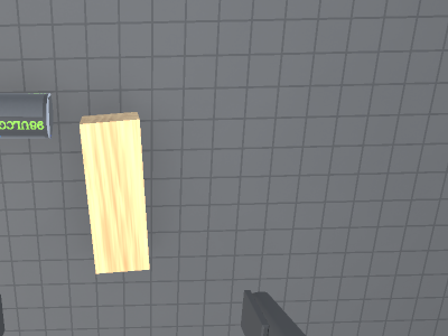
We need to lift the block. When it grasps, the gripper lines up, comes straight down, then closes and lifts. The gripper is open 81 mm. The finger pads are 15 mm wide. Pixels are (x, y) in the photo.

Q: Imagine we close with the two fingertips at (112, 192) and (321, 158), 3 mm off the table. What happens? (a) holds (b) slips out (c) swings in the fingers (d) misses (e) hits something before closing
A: e
